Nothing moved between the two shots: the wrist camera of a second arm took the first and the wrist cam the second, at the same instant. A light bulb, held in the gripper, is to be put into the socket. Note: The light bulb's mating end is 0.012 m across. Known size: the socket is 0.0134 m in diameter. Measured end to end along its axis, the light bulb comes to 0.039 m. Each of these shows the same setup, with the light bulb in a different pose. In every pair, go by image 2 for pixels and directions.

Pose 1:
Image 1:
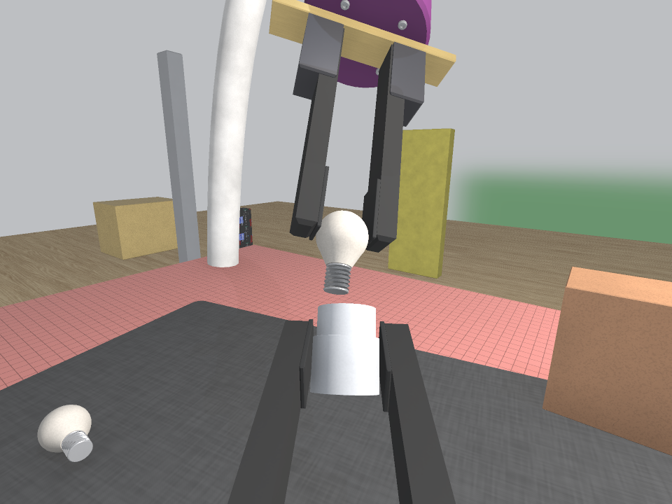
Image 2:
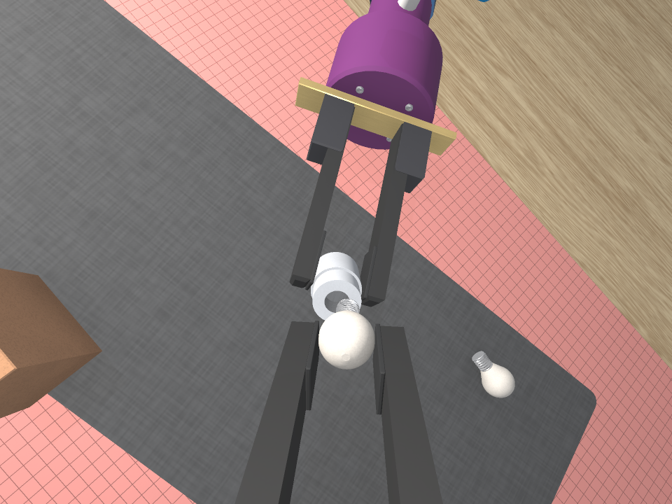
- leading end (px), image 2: [347, 308]
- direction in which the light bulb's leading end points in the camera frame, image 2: [0.05, -0.36, 0.93]
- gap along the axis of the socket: 7 mm

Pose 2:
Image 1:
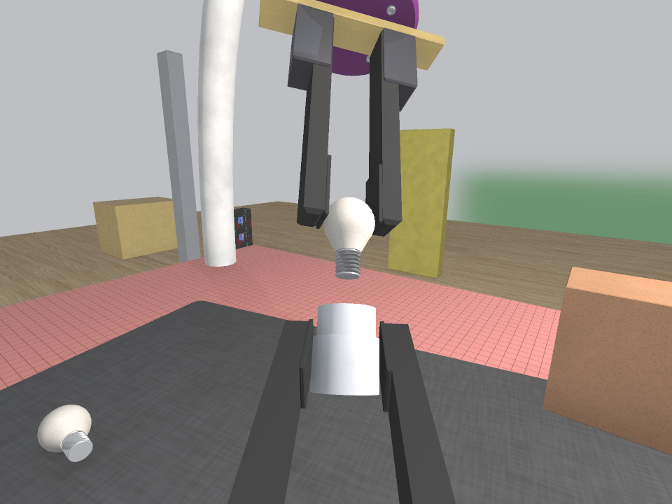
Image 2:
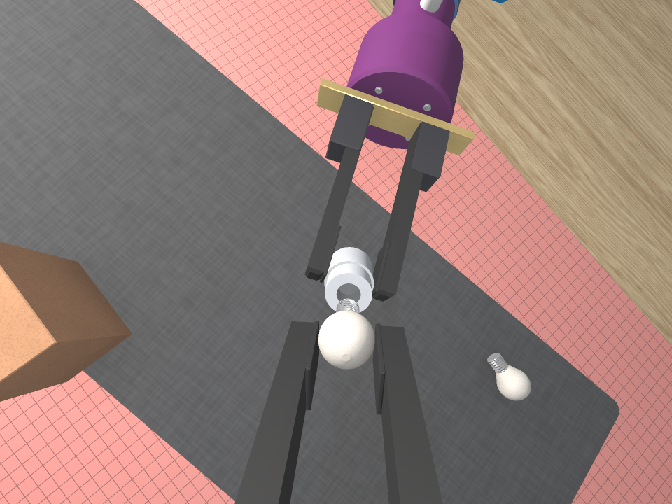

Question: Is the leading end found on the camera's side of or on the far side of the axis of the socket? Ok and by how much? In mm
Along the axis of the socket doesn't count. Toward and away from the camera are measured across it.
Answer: 0 mm
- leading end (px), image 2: [347, 308]
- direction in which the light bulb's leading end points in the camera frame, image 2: [0.05, -0.37, 0.93]
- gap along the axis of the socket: 15 mm

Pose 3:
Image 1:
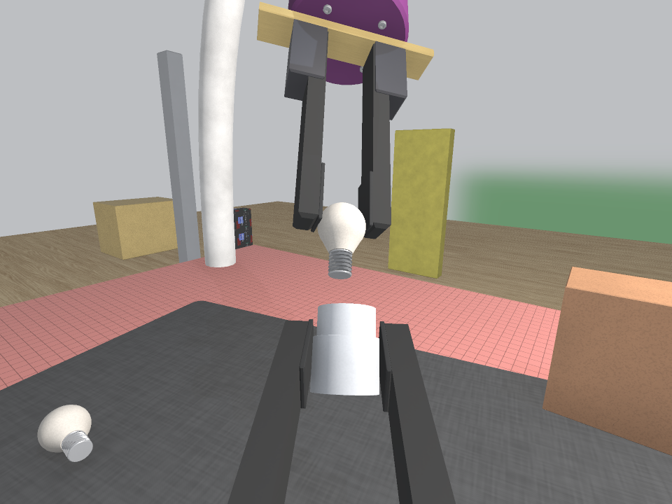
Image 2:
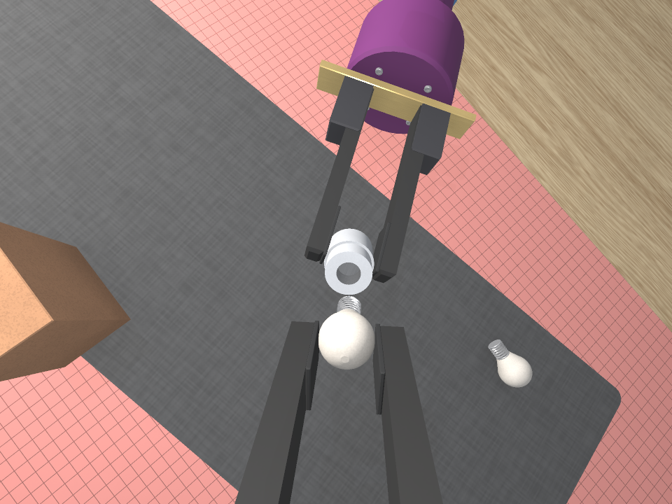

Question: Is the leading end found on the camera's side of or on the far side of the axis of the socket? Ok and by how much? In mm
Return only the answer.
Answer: far side, 10 mm
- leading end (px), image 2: [349, 305]
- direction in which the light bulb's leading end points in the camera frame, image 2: [0.08, -0.43, 0.90]
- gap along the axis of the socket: 17 mm

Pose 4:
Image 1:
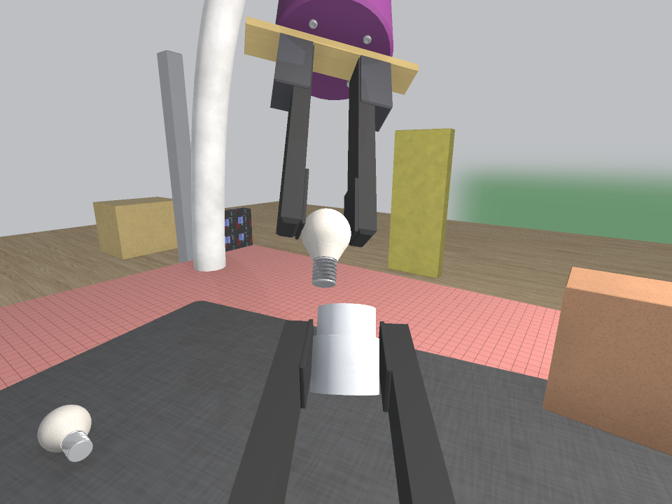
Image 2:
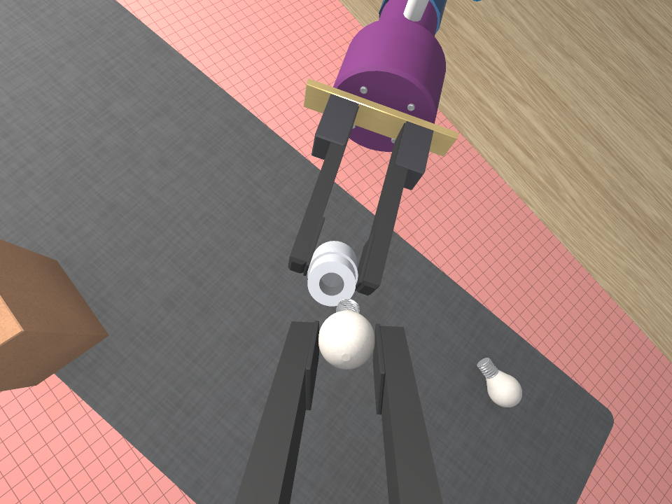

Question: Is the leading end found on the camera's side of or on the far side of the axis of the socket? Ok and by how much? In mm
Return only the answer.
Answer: far side, 8 mm
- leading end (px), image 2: [347, 308]
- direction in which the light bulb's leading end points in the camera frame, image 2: [0.05, -0.36, 0.93]
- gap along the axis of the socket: 12 mm

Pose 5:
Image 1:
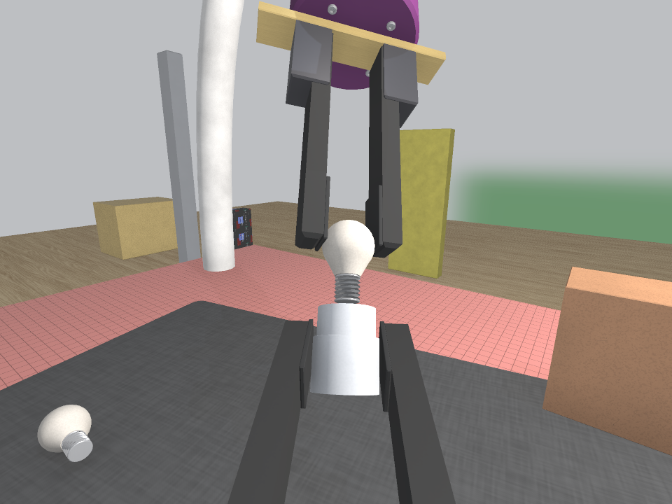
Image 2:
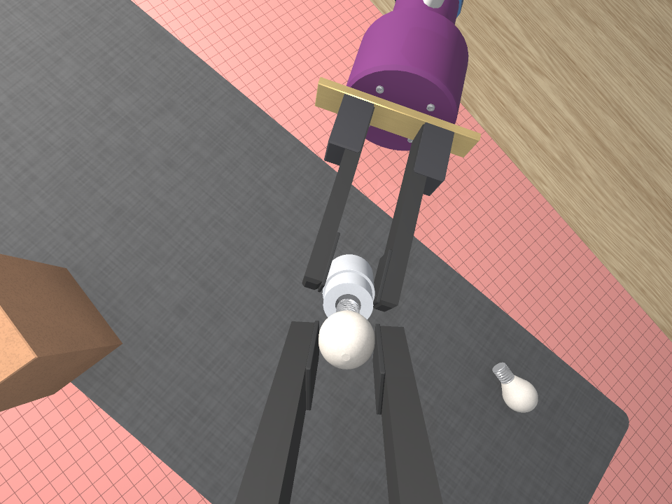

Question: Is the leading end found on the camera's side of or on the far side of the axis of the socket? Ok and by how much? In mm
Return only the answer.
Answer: 0 mm
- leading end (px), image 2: [347, 308]
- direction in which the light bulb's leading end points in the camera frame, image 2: [0.05, -0.36, 0.93]
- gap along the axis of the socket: 3 mm
